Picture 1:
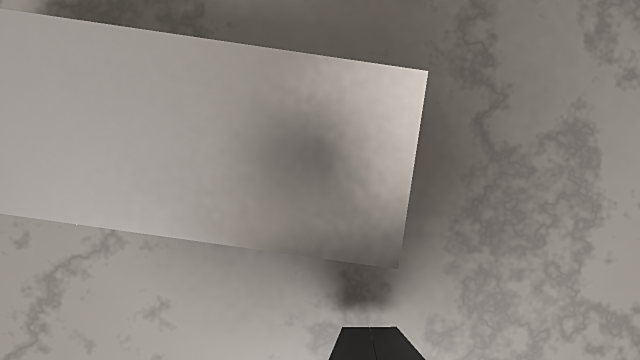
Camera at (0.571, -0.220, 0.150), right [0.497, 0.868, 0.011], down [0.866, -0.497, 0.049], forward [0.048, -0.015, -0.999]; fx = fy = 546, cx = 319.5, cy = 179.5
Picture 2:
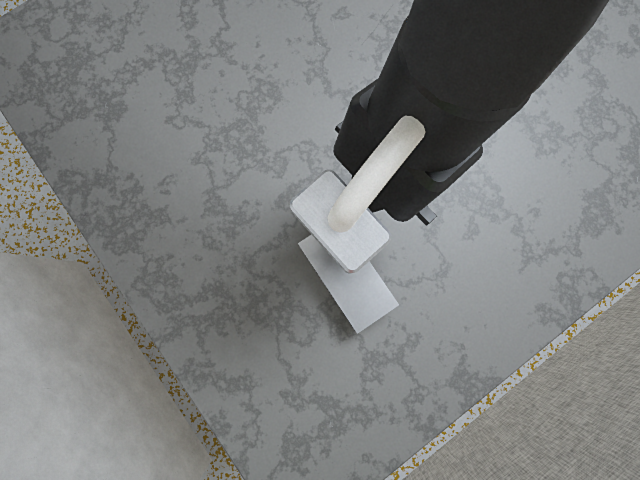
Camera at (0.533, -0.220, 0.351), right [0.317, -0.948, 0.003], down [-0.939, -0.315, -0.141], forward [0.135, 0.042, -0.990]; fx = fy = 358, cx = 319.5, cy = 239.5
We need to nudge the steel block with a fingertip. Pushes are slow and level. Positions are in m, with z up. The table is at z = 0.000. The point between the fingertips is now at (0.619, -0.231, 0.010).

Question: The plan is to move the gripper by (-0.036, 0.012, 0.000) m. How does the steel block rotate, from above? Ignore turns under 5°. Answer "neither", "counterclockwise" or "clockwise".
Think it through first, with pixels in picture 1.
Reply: The push goes from (368, 335) to (340, 194).
In picture 1, it goes mostly up.
The center of mass is at (212, 141).
The push's line passes right of the center of mass.
Pushing up, right of the center of mass, turns it counterclockwise.
Answer: counterclockwise

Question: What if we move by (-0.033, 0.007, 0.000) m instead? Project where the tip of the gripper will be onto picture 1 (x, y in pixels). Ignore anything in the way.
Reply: (329, 210)

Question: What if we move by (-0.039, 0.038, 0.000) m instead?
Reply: (423, 129)
